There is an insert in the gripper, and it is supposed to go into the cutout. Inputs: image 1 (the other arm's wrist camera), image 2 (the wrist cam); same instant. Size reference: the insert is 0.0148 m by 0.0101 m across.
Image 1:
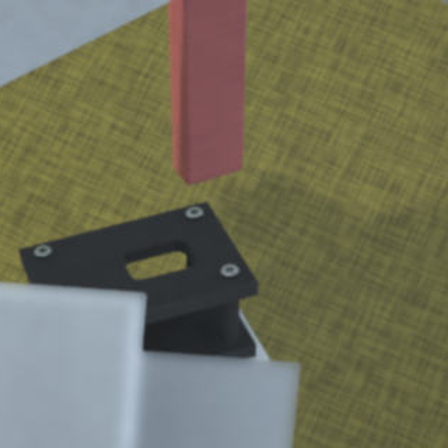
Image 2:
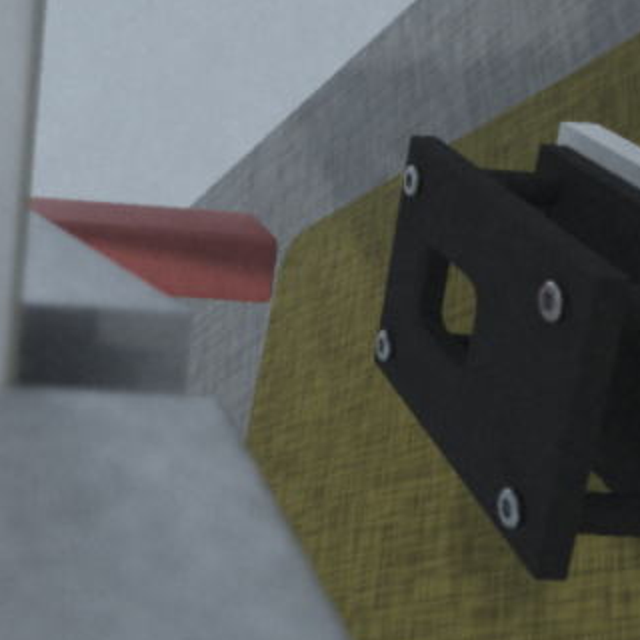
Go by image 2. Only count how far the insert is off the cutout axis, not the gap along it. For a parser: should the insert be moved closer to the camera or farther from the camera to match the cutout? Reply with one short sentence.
It should be moved closer to the camera.

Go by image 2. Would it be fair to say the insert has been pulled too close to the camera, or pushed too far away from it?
pushed

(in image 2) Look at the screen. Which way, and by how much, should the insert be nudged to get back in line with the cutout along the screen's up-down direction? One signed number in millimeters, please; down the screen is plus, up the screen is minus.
+5.5 mm

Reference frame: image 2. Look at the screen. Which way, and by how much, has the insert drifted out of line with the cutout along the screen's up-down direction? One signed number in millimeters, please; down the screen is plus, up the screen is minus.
-5.5 mm
